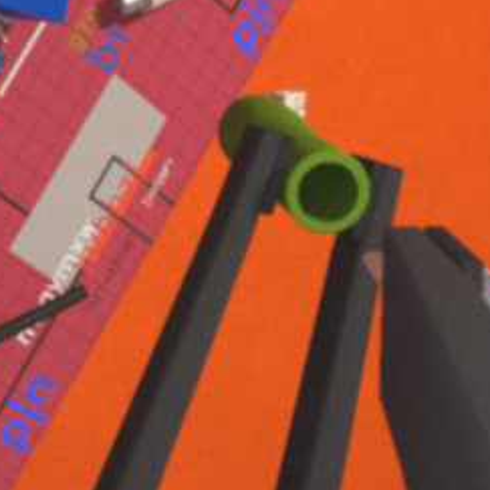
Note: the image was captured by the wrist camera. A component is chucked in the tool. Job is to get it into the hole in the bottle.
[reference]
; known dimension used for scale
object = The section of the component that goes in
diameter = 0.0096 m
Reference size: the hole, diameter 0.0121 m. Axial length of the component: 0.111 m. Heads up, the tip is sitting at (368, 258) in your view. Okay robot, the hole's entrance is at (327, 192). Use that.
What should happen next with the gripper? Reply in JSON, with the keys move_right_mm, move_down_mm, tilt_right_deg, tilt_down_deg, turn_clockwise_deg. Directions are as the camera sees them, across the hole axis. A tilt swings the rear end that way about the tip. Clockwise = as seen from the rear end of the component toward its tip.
{"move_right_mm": -0.9, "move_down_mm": -6.1, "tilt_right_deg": 5, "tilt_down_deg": 9, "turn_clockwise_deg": 0}
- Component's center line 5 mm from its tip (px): (373, 261)
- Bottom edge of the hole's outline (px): (326, 223)
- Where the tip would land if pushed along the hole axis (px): (331, 223)
